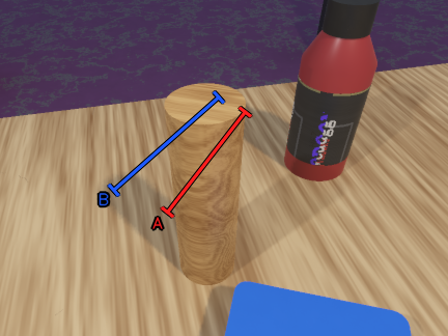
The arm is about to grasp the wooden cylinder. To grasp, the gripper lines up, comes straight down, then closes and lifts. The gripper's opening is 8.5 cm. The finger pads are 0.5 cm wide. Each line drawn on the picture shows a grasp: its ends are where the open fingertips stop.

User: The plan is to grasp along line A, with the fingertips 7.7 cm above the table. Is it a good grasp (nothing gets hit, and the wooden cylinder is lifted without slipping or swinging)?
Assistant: Yes
